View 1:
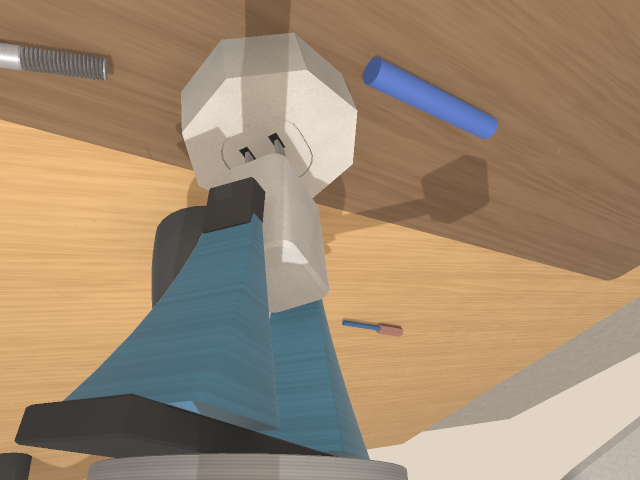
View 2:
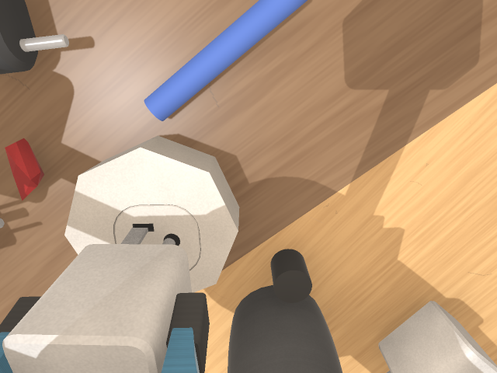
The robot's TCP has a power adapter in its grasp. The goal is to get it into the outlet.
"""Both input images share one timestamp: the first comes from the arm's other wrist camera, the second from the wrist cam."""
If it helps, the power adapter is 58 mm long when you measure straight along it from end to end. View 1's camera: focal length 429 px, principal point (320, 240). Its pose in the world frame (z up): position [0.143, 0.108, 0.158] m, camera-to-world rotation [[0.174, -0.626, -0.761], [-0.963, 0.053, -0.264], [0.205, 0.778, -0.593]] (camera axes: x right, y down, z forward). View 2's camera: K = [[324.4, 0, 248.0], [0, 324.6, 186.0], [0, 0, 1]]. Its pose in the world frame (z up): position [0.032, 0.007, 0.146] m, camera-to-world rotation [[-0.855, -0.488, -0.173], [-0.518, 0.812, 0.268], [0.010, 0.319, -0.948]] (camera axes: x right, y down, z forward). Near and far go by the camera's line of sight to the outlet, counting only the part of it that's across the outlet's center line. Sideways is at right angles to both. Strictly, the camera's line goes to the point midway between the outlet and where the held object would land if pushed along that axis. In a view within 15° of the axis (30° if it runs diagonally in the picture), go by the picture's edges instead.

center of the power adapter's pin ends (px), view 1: (271, 160)
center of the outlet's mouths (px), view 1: (268, 157)
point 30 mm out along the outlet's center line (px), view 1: (279, 212)
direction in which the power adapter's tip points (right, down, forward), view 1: [-0.10, -0.78, 0.62]
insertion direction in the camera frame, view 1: [-0.20, -0.78, 0.59]
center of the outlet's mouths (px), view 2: (157, 241)
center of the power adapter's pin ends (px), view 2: (155, 242)
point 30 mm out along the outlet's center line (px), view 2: (134, 285)
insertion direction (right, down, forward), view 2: [-0.01, -0.32, 0.95]
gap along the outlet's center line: 2.4 mm
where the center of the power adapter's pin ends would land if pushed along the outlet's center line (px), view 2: (157, 239)
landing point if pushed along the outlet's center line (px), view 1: (270, 156)
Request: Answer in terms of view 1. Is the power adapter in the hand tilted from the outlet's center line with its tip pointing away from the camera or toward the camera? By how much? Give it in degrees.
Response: away, 1 degree
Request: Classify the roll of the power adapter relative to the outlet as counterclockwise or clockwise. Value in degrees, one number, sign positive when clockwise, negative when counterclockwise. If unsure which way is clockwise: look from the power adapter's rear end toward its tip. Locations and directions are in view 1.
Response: 0
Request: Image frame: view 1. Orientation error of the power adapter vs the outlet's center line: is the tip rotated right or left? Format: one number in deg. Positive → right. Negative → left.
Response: 6
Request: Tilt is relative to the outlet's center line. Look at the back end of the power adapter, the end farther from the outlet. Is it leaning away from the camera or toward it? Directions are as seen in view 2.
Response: Away
